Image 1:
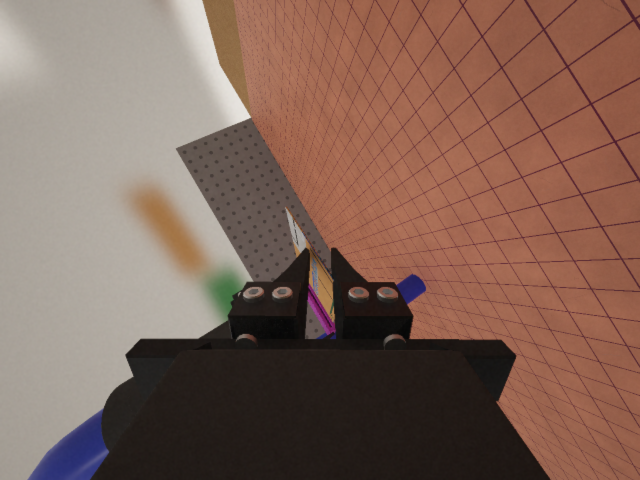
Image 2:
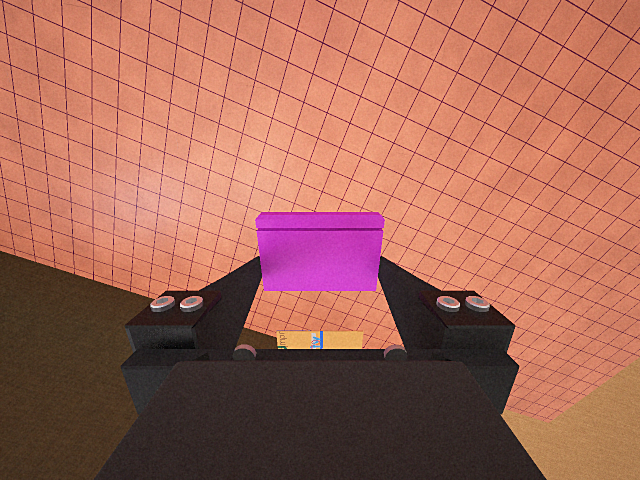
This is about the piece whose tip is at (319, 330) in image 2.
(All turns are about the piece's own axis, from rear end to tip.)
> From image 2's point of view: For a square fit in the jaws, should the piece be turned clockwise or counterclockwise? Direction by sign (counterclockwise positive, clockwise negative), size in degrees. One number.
31

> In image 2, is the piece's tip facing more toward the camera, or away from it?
Toward

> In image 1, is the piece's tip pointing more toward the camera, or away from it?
Away

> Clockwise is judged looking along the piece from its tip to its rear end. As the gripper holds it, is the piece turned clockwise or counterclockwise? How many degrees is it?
31 deg clockwise
